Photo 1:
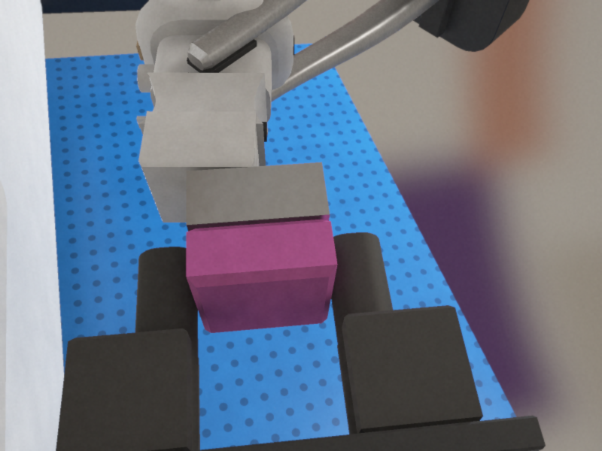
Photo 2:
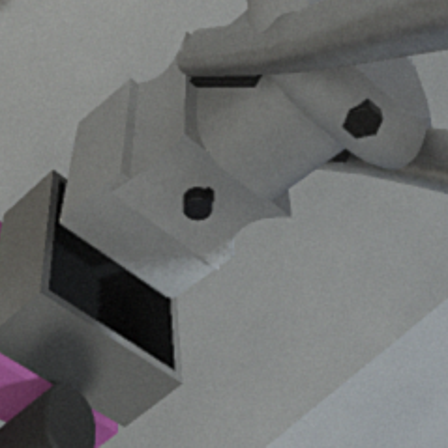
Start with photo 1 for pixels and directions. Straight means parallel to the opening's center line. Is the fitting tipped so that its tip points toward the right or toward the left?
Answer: Its tip points toward the left.
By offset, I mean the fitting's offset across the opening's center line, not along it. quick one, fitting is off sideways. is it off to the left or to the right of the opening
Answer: to the left
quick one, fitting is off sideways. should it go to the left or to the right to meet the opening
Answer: to the right
